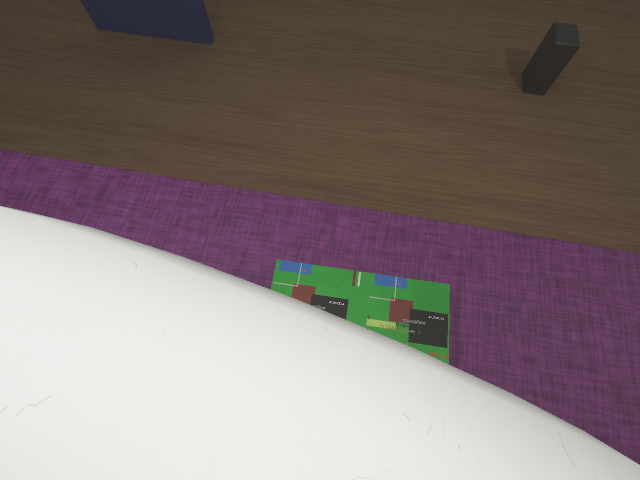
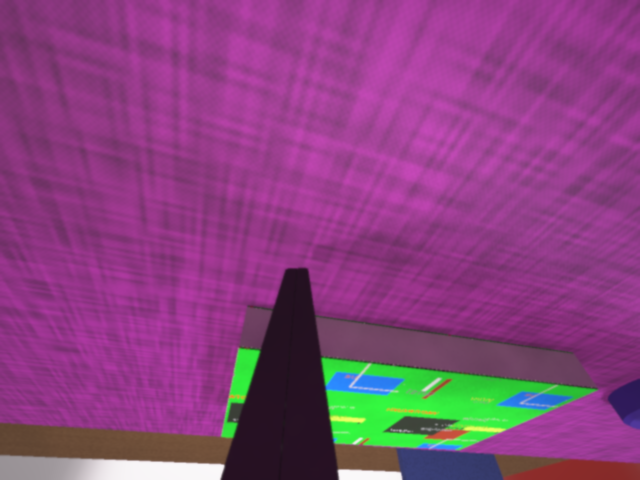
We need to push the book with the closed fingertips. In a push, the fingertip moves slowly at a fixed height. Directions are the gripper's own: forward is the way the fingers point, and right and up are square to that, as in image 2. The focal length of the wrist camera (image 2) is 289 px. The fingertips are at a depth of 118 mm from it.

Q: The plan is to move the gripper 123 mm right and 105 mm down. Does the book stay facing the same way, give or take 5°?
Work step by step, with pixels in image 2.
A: The push goes from [297, 272] to [498, 373].
In image 2, it goes mostly right.
The center of mass is at [383, 398].
The push's line passes above the center of mass.
Pushing right, above the center of mass, turns it clockwise.
Answer: No

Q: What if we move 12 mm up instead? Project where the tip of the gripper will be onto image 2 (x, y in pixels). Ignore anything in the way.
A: [295, 250]

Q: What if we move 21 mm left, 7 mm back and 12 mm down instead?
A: [250, 305]

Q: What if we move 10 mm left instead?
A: [272, 273]
